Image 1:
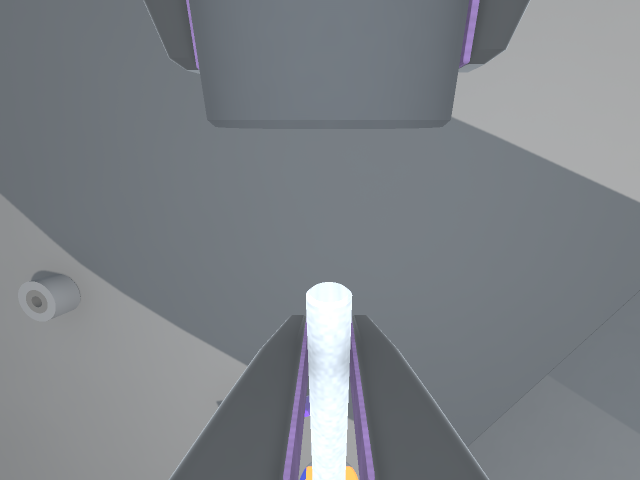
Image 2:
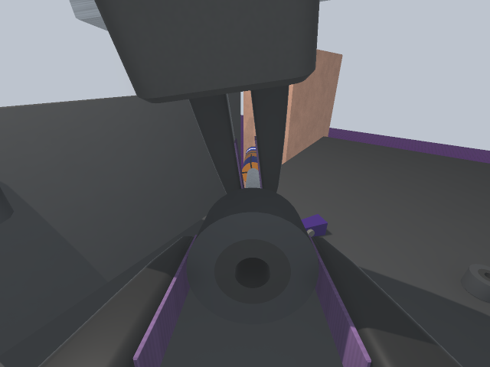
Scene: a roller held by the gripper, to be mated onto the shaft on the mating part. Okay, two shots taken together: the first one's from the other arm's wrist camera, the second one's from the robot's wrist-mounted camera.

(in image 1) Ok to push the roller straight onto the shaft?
Yes. It's lined up and straight, so guide it straight on.
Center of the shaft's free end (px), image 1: (329, 291)
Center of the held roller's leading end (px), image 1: (329, 125)
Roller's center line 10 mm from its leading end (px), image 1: (329, 41)
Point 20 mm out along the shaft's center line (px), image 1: (329, 178)
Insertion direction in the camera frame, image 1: [0.00, 0.91, 0.41]
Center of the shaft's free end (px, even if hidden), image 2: (253, 204)
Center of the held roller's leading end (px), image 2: (252, 234)
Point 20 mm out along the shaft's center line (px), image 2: (252, 224)
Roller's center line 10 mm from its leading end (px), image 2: (252, 250)
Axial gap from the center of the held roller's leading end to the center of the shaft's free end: 27.5 mm
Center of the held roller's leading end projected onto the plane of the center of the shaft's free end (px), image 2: (253, 204)
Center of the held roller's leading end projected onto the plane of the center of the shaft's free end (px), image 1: (329, 291)
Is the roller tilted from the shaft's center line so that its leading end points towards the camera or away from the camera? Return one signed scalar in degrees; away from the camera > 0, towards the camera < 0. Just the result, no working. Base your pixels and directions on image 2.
0.0
